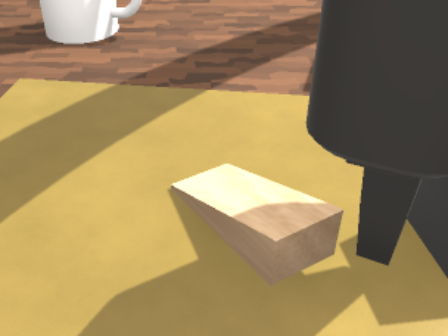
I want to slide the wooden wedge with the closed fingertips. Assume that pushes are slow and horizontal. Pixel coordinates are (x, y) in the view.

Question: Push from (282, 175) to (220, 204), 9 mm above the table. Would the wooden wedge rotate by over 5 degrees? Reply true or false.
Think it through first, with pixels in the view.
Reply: In the view, it goes mostly left.
The center of mass is at (261, 217).
The push's line passes above the center of mass.
Pushing left, above the center of mass, turns it counterclockwise.
Answer: true
